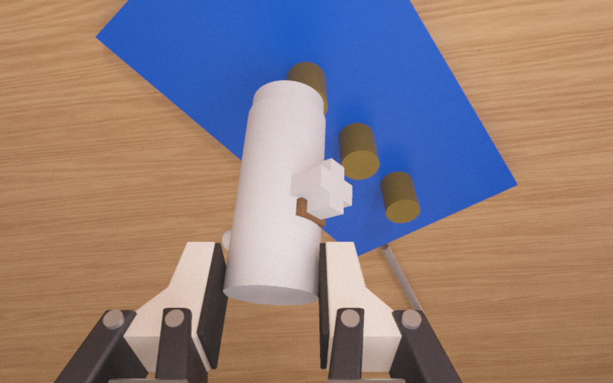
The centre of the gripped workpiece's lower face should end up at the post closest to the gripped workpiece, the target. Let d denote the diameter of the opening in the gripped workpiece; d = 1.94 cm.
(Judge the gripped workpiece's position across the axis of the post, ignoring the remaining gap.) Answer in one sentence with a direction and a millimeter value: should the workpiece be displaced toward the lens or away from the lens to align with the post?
It should be displaced 8.4 mm away from the lens.

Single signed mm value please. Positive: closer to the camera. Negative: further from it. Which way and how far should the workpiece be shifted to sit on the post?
-8.4

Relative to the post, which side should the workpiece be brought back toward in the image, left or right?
Right

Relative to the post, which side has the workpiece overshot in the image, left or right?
Left

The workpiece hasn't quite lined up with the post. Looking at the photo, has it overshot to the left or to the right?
It has overshot to the left.

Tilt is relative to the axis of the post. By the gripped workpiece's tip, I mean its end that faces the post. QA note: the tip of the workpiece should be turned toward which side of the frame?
Left

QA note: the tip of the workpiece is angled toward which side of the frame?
Right

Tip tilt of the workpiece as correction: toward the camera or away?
As correction, the tip should be tilted 20° away from the camera.

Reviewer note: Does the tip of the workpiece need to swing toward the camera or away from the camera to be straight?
The tip needs to swing 20° away from the camera.
